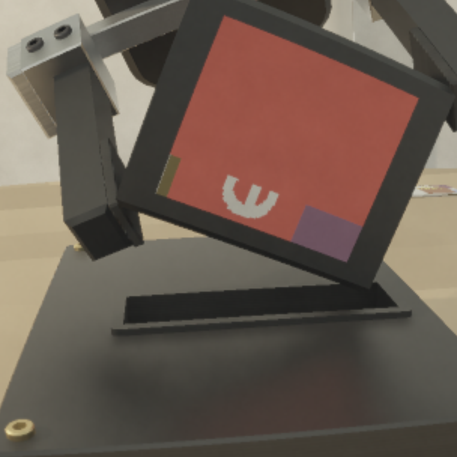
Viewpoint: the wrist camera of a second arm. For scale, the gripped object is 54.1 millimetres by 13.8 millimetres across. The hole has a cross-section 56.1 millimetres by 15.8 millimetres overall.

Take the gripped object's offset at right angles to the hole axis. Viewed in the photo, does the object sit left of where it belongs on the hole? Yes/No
Yes
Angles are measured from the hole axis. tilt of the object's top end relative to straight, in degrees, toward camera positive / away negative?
-3°
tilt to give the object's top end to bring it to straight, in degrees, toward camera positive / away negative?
+3°
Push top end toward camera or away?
toward
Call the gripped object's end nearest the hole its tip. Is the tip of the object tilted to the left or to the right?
The tip is tilted to the left.
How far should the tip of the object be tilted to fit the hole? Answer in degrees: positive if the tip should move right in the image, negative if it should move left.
+23°
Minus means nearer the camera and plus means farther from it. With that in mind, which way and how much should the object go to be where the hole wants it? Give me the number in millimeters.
-1.3 mm
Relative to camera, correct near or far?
Near
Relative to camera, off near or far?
Far
